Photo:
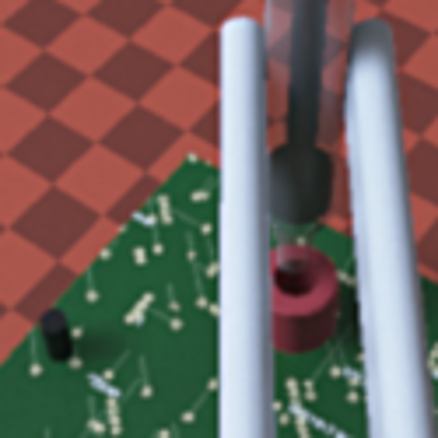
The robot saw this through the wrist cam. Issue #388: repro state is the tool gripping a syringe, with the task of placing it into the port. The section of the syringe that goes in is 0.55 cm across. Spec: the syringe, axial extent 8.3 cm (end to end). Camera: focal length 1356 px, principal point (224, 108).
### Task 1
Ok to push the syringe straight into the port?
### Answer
Not yet. Tilt the syringe's tail end 2 degrees left, pivoting on its bottom. Shift the syringe 1 mm towards the camera. Then push it straight in.
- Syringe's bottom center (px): (293, 259)
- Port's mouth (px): (295, 277)
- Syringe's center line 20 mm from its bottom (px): (299, 166)
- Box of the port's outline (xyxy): [273, 258, 318, 297]
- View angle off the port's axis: 34 degrees
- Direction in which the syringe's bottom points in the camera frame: [0.00, 0.66, 0.75]
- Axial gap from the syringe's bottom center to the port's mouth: 2 mm
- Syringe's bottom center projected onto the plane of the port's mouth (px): (293, 269)
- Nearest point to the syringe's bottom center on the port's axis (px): (296, 267)
